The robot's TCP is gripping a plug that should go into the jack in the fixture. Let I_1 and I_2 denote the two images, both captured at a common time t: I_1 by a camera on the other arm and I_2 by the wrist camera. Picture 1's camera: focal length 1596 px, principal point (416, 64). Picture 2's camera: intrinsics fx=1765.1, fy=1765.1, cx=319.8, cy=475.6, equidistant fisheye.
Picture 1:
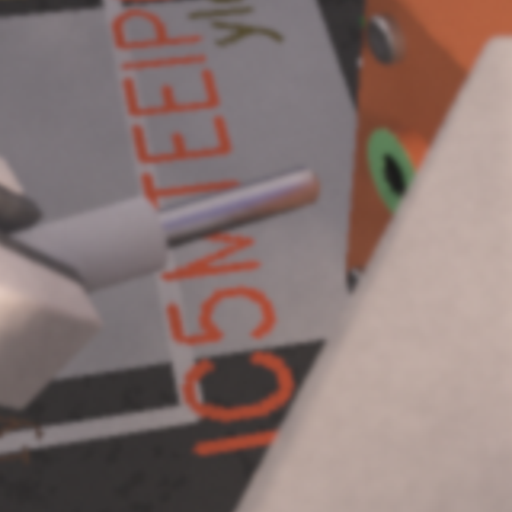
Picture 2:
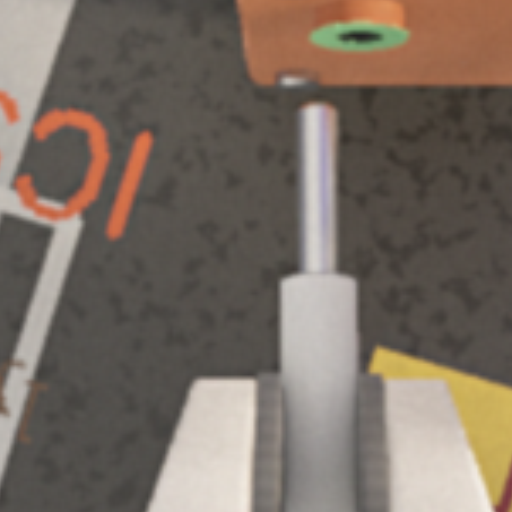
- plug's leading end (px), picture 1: (313, 183)
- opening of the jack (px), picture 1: (393, 175)
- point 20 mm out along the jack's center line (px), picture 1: (216, 243)
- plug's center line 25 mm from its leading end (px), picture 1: (82, 254)
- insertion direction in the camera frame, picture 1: [0.84, -0.29, 0.46]
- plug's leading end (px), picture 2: (316, 107)
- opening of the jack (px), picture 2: (359, 36)
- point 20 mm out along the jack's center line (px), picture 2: (362, 233)
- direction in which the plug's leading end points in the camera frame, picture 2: [-0.01, -0.99, 0.12]
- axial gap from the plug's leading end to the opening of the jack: 6.8 mm
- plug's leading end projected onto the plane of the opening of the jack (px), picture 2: (316, 41)
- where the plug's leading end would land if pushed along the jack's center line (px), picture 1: (370, 162)
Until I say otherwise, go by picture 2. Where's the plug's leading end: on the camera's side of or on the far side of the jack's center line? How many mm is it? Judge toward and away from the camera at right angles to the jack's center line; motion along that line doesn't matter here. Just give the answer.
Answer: far side, 1.7 mm
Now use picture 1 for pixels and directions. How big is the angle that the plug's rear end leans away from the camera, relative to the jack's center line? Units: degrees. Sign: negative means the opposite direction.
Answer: -4
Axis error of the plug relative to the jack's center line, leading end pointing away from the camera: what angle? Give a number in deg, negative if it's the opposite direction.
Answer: 4
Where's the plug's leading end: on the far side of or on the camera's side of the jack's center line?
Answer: far side
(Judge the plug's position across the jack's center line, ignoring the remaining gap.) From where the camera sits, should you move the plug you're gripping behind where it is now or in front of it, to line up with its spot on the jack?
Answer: In front
